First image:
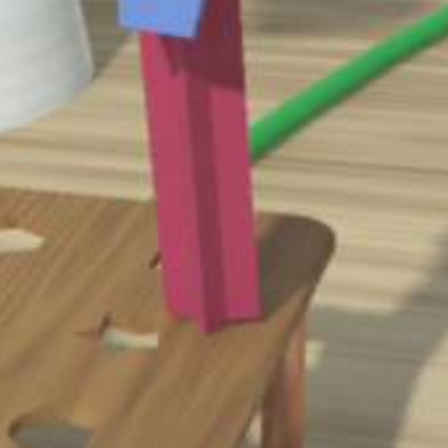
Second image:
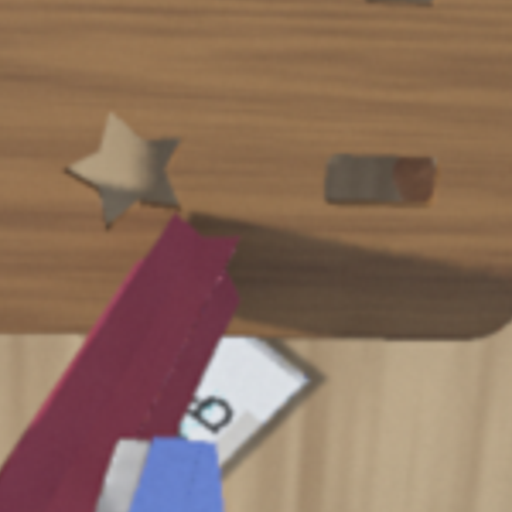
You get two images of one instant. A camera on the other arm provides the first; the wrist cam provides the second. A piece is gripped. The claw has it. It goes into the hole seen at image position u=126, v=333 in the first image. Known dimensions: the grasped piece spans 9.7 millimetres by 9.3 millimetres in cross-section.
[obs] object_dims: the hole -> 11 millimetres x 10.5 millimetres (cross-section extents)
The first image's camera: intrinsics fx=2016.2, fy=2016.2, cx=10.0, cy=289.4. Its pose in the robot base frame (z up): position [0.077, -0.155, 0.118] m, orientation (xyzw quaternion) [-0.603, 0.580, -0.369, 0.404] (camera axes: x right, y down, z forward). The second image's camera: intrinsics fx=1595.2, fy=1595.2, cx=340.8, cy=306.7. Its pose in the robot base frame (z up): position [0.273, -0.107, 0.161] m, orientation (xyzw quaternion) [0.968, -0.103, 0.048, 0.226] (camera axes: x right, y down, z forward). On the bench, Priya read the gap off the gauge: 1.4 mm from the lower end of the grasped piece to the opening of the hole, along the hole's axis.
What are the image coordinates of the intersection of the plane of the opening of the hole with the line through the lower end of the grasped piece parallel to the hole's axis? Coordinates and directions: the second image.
(193, 258)
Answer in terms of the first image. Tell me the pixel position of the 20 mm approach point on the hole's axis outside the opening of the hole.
(126, 148)
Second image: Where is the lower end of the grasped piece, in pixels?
(194, 264)
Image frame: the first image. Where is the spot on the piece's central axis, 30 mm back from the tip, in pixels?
(195, 59)
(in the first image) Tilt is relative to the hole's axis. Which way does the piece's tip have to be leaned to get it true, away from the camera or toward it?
Toward
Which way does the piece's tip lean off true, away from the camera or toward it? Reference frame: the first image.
Away
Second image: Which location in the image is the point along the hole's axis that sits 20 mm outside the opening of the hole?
(135, 267)
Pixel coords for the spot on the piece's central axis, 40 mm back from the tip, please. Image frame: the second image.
(65, 490)
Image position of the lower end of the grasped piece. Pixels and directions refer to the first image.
(214, 306)
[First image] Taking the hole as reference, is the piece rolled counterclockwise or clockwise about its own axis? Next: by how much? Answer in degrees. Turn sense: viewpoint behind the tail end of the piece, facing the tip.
Counterclockwise, 4°
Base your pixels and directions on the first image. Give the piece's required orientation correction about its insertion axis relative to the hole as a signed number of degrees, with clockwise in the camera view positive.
4°
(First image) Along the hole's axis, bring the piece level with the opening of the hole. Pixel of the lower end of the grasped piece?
(214, 319)
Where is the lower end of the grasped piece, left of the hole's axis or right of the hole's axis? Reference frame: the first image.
Right
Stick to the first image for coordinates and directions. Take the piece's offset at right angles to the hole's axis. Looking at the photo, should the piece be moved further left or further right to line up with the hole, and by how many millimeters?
Further left, 9.0 mm
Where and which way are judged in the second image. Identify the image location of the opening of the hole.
(129, 173)
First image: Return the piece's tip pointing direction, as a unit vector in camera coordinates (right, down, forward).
[0.12, 0.78, 0.61]
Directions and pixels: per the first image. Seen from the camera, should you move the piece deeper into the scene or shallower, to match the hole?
Shallower
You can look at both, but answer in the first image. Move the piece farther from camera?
No
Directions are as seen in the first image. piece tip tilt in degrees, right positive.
5
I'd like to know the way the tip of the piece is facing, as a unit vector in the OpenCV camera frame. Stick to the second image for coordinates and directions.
[0.13, -0.39, 0.91]
